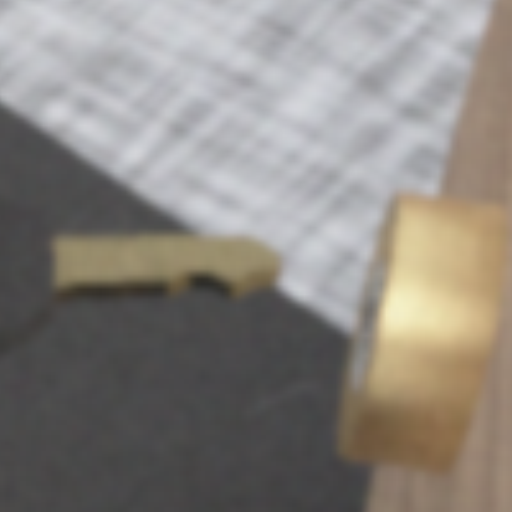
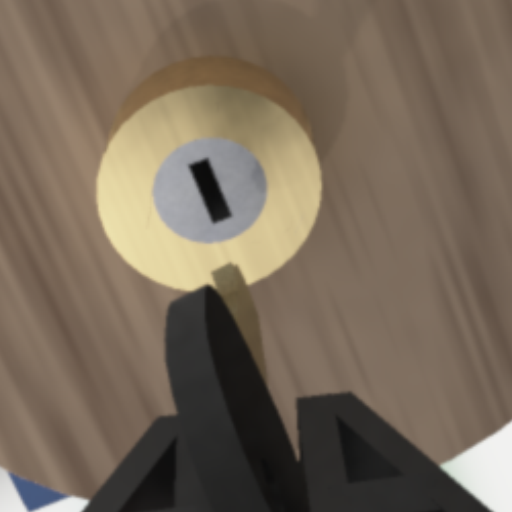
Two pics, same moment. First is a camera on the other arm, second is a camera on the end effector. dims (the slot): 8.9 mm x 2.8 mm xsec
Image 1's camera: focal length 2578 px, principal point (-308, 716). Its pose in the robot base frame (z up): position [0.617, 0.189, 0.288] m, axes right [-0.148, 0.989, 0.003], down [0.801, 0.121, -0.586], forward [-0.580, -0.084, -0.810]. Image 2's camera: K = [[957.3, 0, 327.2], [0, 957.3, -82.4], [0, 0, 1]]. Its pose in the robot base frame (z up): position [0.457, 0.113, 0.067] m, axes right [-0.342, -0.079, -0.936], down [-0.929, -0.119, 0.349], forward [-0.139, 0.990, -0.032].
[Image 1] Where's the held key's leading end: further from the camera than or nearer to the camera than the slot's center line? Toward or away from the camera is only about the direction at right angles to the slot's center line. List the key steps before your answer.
Image 1: leading end at (279, 268), slot at (367, 325)
Image 2: leading end at (232, 278), slot at (210, 190)
Let g be the gap along the axis, d the offset away from image 1's camera, and s the offset downward in image 1
s ≈ -4.5 mm
In image 1 it looks 10.4 mm out along the axis: 1.0 g + 0.1 d = 10.4
In image 2 it looks 3.0 mm across the axis (right is positive): 0.91 d + 0.41 s = 3.0
Solving: g = 9.9 mm, d = 5.3 mm
=> further
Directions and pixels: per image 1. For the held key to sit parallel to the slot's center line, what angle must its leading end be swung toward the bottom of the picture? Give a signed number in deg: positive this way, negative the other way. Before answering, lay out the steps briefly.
Leading end at (279, 268)
30 mm back along its center line: (2, 273)
If it were straight, that would be at (6, 224)
The difference has a component of 49.5 px toward the bottom of the picture
At about 9.25 px/mm, that's 49.5 / 9.25 = 5.4 mm
Its back end leans asin(5.4 / 30) = 10° that way, so its leading end points toward the top of the picture
=> +10
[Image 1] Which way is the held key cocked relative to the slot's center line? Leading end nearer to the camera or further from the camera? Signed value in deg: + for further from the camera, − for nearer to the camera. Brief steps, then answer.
If it were straight, the held key would be seen about 87° from end-on
It's seen about 83° from end-on
Its back end leans 87 - 83 = 4° nearer to the camera, so its leading end points further from the camera
=> +4
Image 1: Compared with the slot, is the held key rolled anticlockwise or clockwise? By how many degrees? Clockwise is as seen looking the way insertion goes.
anticlockwise, 4°
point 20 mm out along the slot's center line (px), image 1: (180, 295)
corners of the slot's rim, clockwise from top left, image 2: (187, 164), (208, 157), (232, 216), (212, 224)
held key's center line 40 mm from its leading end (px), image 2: (249, 470)
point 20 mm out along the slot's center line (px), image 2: (207, 277)
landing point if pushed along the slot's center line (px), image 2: (232, 235)
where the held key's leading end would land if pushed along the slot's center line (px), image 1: (371, 282)
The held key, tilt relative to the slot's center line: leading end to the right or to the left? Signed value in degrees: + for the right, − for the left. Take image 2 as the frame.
-1
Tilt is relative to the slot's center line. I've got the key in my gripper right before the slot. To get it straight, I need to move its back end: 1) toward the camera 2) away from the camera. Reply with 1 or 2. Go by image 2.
2
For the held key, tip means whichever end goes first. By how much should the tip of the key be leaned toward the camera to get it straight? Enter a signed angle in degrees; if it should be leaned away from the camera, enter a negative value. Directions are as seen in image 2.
11°
